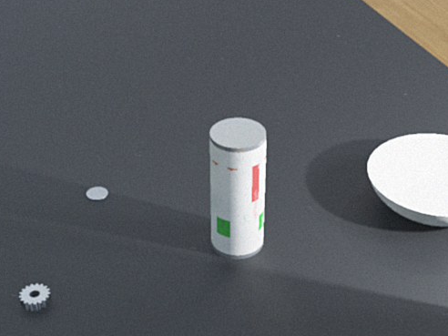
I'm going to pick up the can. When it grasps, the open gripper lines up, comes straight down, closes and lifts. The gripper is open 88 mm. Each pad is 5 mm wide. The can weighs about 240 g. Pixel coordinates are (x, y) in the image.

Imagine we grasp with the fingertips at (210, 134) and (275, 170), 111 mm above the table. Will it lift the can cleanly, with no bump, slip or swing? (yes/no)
yes
